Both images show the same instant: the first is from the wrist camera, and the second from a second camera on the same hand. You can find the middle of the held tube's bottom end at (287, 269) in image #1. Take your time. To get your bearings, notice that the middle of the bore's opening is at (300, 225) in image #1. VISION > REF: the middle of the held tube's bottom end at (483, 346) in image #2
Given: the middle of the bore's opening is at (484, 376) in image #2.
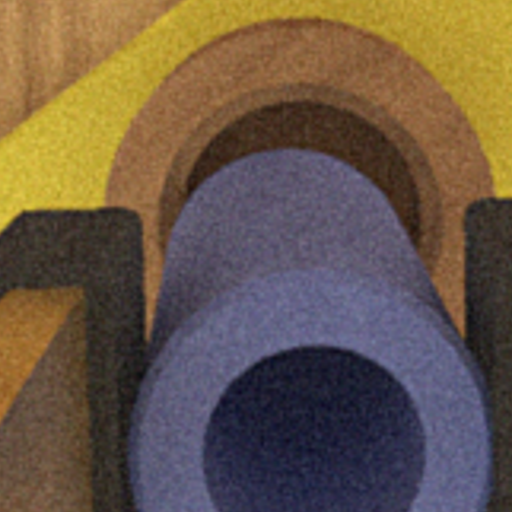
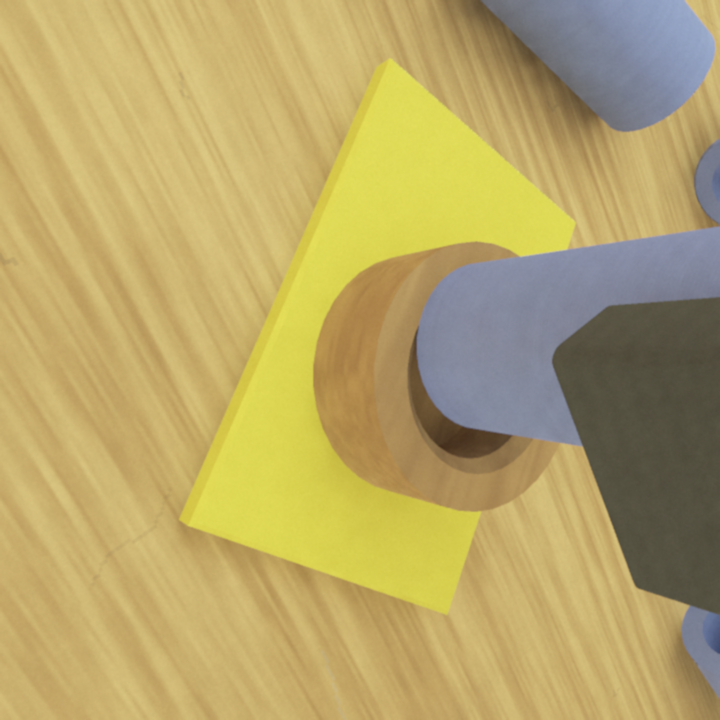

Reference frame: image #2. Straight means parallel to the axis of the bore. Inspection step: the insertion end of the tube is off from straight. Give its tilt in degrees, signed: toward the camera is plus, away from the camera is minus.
-2°
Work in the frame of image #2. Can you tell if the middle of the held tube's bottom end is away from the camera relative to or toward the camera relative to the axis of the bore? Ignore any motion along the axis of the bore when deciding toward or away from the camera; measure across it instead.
toward
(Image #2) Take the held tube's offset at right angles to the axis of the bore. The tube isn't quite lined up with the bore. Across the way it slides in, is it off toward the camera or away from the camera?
toward
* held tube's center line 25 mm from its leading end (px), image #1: (298, 342)
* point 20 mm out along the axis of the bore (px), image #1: (301, 274)
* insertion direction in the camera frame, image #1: [-0.02, -0.08, 1.00]
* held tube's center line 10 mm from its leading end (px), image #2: (535, 346)
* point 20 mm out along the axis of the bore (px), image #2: (602, 380)
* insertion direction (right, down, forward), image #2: [-0.54, 0.00, 0.84]
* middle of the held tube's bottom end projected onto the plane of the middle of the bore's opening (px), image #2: (480, 346)
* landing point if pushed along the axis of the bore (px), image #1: (287, 267)
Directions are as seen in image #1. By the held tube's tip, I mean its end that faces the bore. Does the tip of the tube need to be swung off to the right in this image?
Yes.
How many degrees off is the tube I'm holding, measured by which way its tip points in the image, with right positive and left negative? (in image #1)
-2°
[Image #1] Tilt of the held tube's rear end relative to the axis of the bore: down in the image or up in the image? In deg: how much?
0°
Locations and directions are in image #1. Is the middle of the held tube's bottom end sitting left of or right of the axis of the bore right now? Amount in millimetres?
1 mm left
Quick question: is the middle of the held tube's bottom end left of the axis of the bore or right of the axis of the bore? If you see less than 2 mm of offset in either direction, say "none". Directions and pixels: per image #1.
none
